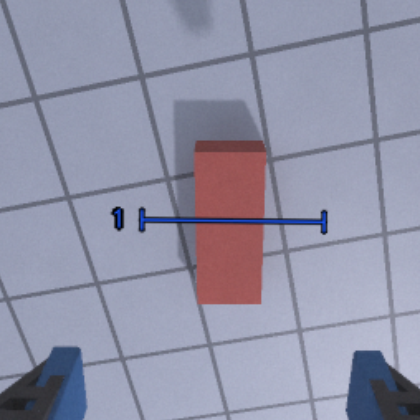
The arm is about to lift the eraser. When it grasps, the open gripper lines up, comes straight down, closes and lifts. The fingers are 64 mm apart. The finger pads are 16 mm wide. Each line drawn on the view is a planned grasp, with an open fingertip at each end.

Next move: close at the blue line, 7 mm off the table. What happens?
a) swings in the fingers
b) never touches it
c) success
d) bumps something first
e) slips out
c
